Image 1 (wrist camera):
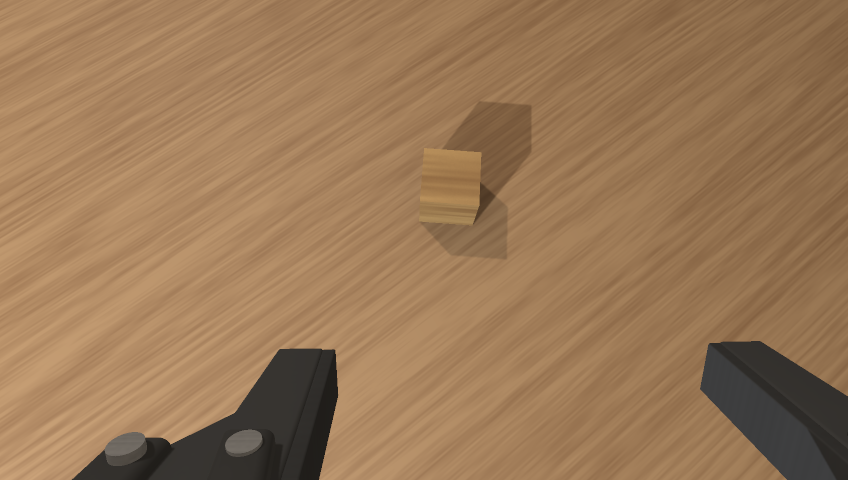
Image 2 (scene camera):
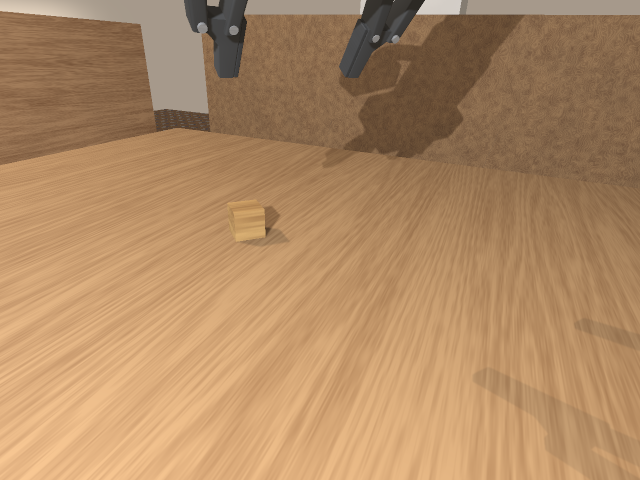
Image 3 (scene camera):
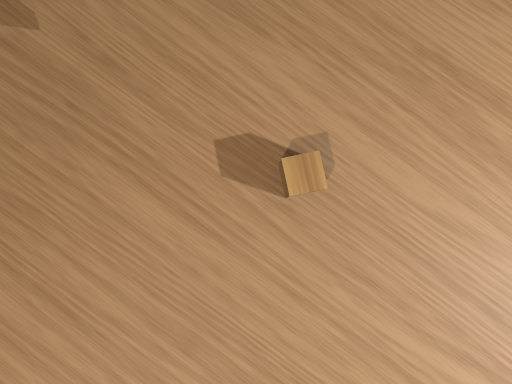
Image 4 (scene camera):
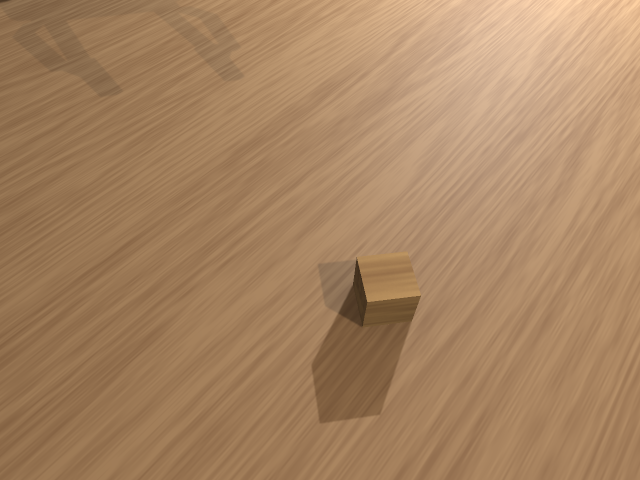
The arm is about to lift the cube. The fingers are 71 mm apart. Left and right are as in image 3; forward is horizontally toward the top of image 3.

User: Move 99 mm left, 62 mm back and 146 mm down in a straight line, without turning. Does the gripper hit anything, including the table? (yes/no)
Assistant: yes
